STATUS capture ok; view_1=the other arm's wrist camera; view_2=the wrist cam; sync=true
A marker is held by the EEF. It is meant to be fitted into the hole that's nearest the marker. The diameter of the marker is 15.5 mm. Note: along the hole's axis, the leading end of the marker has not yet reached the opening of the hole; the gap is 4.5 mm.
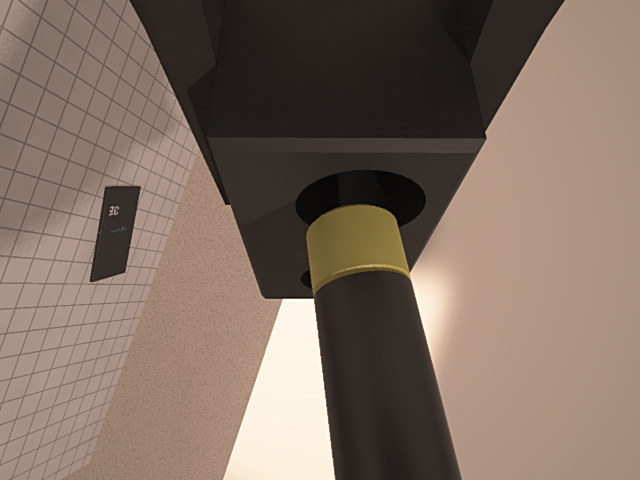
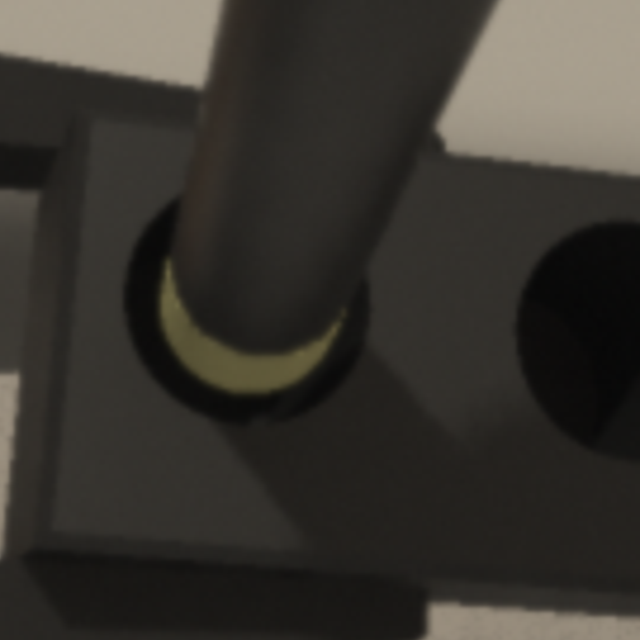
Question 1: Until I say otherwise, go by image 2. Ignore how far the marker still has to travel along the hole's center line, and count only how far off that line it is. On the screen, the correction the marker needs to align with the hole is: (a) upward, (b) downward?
(a) upward
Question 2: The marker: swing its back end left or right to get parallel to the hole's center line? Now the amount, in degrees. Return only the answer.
right, 5 deg
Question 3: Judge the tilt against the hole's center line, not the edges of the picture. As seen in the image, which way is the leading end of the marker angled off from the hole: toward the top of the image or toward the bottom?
bottom
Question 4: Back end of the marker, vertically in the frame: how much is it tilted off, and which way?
7°, up
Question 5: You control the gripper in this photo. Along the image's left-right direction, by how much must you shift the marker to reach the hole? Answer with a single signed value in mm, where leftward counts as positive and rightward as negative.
-0.9 mm
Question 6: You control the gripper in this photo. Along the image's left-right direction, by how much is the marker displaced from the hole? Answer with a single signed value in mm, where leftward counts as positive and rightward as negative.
+0.9 mm
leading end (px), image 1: [350, 227]
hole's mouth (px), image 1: [359, 207]
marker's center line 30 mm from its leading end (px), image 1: [384, 413]
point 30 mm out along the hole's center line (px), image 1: [368, 384]
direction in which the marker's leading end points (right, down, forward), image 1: [-0.11, -0.85, 0.52]
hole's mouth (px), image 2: [248, 299]
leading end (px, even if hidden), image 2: [248, 309]
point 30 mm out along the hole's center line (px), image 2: [323, 229]
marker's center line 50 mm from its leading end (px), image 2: [324, 87]
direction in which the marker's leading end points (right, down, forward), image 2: [-0.13, 0.38, 0.92]
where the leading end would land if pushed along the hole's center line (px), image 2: [238, 318]
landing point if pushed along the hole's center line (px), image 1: [349, 204]
